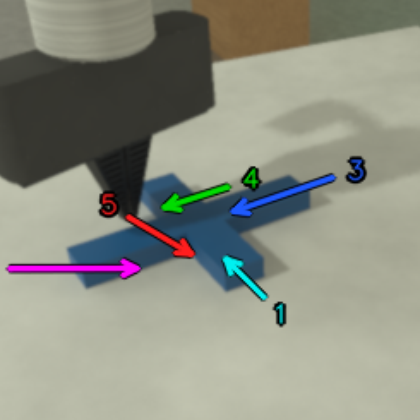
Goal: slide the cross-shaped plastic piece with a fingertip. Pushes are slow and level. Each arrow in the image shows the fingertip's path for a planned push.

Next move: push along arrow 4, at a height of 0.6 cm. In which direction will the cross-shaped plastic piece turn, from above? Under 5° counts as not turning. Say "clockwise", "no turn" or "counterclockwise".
counterclockwise
